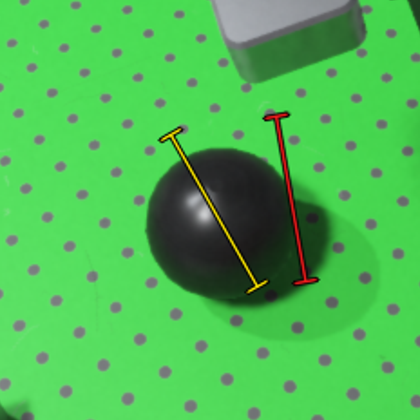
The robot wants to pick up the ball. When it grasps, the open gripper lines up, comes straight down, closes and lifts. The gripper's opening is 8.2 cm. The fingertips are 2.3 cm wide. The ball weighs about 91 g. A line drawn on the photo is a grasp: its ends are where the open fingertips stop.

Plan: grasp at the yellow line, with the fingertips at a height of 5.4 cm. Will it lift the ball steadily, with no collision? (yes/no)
no
